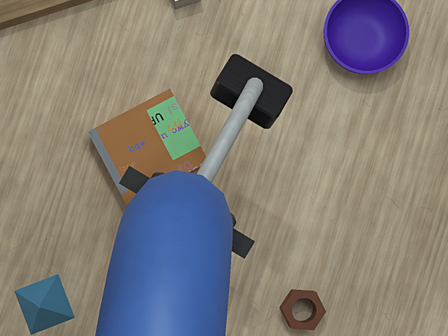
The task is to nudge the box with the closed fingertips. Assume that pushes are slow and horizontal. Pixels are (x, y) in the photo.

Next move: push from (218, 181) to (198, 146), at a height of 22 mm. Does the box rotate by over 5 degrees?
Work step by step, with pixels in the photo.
In the photo, it goes mostly up.
The center of mass is at (148, 148).
The push's line passes right of the center of mass.
Pushing up, right of the center of mass, turns it counterclockwise.
Answer: Yes.
